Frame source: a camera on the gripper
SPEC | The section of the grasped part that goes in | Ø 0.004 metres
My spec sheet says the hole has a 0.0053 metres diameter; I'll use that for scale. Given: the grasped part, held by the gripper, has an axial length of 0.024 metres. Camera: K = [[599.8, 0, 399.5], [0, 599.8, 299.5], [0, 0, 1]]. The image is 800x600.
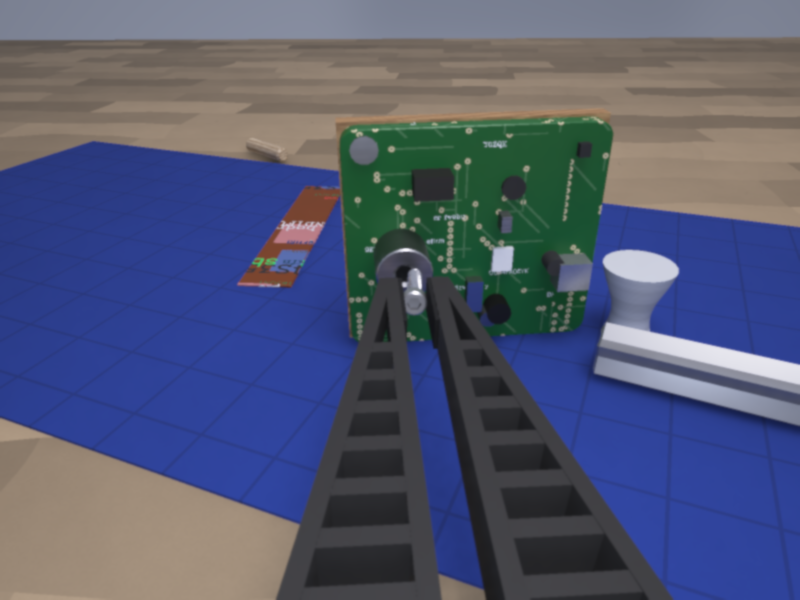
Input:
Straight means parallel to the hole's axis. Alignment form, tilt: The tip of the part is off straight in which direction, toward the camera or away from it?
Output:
The tip is off straight by 11° away from the camera.
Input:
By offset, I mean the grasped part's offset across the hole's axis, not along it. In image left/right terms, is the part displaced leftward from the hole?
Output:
No
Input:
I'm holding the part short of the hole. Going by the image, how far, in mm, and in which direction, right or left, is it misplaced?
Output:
3 mm, right
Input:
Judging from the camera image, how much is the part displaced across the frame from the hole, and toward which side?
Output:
3 mm toward the right
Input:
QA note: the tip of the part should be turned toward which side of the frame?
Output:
Left
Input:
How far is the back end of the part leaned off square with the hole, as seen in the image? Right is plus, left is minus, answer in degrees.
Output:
-4°
